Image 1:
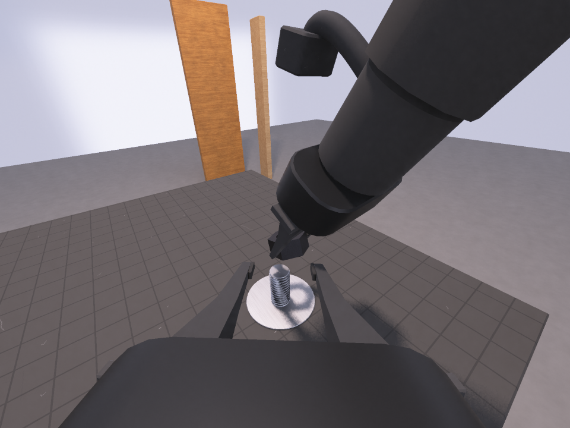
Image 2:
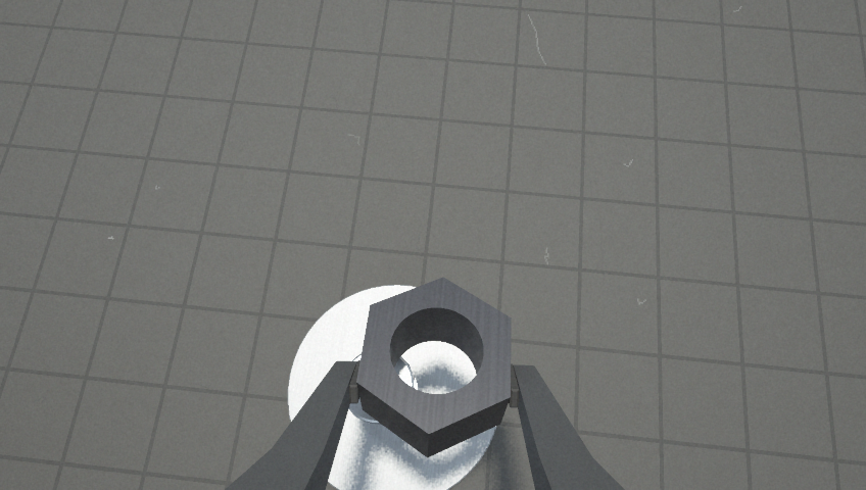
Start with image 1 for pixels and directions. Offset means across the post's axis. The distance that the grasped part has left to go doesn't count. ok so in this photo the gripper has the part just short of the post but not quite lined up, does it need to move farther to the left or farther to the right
farther to the left
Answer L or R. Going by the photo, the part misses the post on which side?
R
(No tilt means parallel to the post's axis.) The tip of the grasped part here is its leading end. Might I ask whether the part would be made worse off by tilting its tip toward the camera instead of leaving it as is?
Yes
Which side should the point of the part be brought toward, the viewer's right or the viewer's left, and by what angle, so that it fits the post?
The viewer's left, 11°
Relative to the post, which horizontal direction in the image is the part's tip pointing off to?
Right
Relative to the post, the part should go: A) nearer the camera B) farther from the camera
A
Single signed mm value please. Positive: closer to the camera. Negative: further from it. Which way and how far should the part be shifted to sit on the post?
12
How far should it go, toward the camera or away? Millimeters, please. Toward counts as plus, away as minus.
+12 mm
